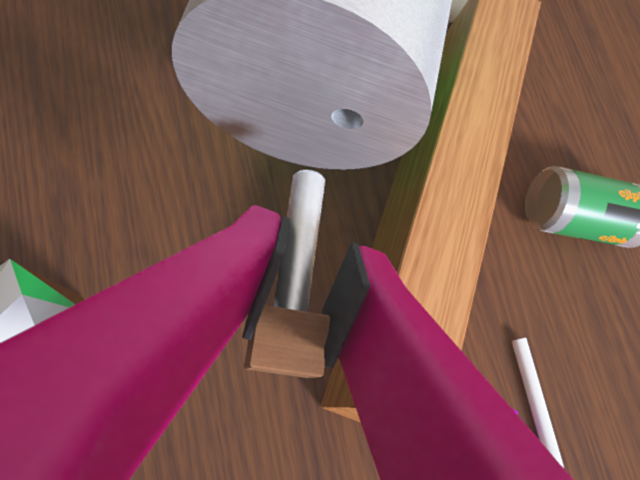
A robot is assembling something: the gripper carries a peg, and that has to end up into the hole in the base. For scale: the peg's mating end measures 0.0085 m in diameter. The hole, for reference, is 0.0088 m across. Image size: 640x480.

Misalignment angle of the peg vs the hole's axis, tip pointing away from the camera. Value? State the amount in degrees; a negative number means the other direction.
-3
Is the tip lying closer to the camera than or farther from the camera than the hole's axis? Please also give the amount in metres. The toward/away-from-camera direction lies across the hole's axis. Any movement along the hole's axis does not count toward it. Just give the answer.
farther, 0.005 m
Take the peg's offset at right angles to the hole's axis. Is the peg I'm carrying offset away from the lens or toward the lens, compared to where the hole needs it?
It's offset away from the lens.
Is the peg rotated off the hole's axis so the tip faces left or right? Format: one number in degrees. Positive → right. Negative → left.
-7
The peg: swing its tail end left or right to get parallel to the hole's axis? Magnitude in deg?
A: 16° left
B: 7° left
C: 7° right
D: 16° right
B
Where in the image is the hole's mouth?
(347, 119)
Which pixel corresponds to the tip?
(309, 175)
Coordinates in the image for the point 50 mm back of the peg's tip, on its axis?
(281, 368)
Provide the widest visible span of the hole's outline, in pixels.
33 px
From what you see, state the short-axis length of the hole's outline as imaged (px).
19 px
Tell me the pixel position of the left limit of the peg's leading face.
(296, 173)
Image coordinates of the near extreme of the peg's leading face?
(310, 170)
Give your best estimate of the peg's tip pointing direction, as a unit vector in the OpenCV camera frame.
[0.13, -0.94, 0.30]
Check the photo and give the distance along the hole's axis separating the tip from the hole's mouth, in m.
0.017 m
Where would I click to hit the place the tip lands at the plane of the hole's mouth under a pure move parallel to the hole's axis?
(323, 123)
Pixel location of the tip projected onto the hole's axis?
(333, 172)
